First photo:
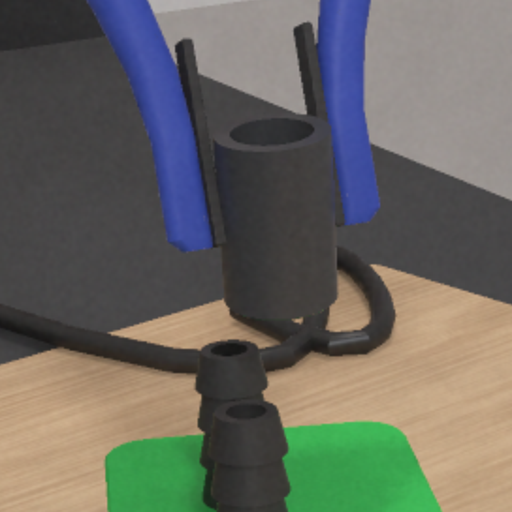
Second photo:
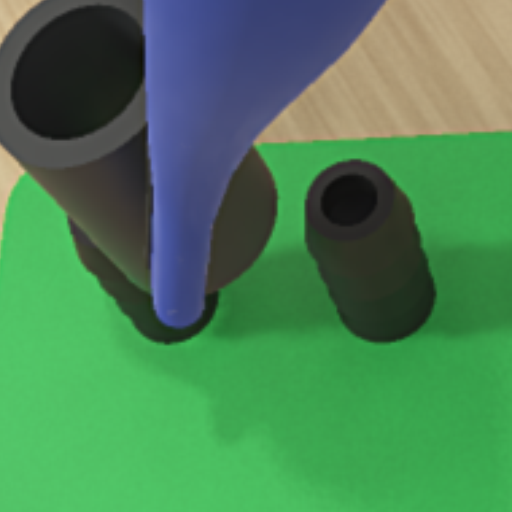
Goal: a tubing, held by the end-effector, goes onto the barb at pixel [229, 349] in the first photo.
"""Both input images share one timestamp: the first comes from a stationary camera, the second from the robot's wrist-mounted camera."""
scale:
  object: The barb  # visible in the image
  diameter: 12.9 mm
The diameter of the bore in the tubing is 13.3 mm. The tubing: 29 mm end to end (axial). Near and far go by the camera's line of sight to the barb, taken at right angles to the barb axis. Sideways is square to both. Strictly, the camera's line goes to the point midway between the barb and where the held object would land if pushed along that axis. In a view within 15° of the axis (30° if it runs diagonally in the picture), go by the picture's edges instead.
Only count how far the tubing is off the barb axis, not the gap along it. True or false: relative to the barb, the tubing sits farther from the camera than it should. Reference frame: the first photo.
False

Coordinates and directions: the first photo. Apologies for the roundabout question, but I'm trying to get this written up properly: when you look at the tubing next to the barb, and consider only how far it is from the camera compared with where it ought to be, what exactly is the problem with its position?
It's too close to the camera

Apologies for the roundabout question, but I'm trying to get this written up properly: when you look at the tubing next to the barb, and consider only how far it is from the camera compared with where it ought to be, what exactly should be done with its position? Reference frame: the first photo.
Move it farther from the camera

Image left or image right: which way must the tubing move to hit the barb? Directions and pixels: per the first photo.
Image left

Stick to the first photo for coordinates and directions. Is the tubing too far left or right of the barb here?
right

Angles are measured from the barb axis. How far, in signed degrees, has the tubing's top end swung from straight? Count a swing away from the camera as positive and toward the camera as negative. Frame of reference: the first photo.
-5°
